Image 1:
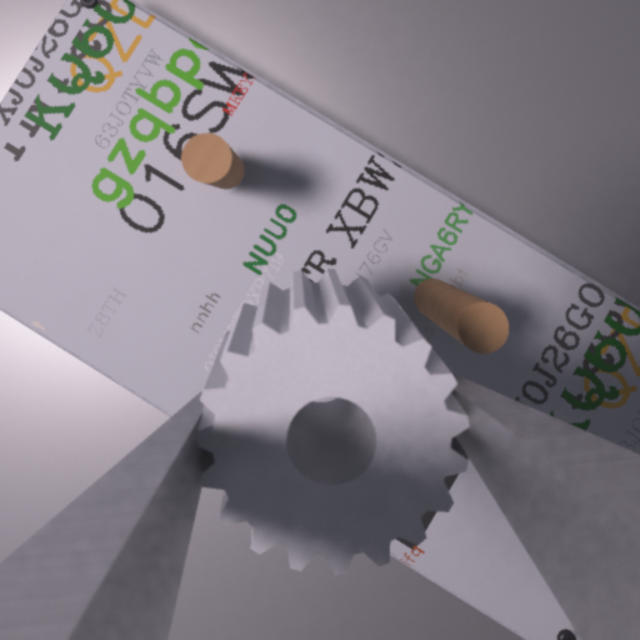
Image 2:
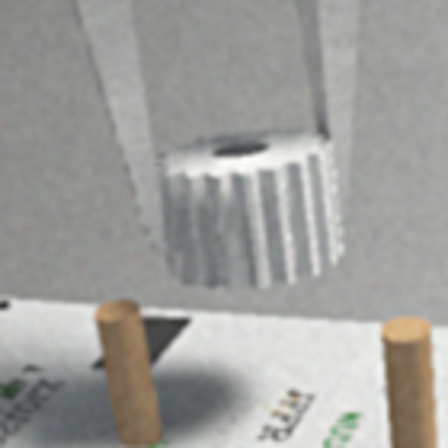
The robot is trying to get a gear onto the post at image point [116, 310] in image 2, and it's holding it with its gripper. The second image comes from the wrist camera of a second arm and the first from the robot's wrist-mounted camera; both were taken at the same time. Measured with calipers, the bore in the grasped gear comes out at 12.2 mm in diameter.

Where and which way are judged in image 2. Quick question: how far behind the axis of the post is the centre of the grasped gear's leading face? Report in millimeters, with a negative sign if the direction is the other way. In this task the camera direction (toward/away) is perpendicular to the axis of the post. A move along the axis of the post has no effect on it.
8.8
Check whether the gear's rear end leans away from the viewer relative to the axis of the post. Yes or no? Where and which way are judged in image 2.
Yes
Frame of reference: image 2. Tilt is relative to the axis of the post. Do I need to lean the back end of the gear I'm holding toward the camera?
Yes.
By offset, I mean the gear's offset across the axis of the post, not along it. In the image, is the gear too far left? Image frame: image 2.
No
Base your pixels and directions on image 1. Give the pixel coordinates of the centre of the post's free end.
(483, 327)
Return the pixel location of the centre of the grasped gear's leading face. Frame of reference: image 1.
(320, 369)
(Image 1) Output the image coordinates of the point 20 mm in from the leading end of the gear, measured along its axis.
(329, 426)
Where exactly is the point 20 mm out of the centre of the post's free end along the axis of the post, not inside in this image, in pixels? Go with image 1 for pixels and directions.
(537, 360)
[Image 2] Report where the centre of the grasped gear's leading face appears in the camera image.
(255, 258)
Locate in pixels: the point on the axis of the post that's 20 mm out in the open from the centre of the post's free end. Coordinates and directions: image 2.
(99, 221)
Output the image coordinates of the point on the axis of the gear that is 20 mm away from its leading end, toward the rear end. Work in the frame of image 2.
(243, 168)
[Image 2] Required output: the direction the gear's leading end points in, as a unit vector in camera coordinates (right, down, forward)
[0.15, 0.93, 0.32]
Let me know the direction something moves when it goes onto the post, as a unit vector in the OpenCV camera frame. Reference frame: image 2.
[0.16, 0.90, 0.40]
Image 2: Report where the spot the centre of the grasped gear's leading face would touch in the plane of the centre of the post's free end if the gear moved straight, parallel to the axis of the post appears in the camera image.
(256, 269)
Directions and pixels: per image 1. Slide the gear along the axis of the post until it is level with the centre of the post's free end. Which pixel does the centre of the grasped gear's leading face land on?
(319, 365)
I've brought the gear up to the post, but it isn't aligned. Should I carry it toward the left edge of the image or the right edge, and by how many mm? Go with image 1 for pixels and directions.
The right edge, 30.9 mm
